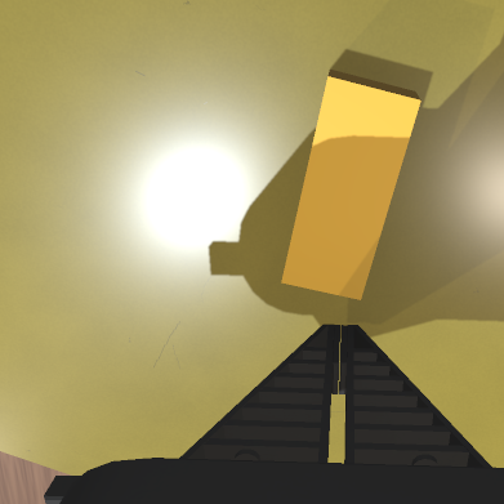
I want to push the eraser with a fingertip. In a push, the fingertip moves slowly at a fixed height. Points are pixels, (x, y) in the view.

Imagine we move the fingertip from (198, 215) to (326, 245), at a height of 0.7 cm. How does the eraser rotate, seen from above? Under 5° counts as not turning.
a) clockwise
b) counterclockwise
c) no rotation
b
